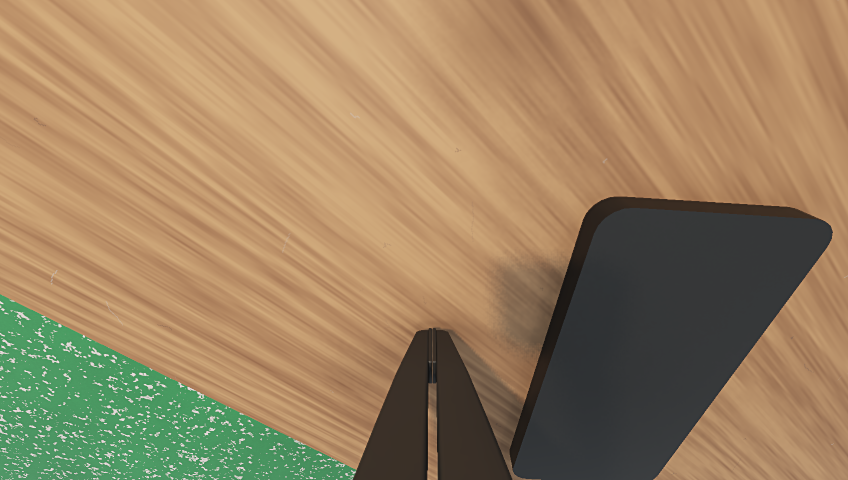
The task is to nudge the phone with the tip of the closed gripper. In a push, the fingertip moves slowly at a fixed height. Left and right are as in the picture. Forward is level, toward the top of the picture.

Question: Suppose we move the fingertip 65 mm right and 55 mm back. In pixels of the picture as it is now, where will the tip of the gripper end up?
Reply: (582, 433)

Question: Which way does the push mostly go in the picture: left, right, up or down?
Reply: right

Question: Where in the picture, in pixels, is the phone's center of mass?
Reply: (627, 374)

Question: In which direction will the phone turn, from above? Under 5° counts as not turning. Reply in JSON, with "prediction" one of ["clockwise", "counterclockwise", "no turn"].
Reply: {"prediction": "counterclockwise"}
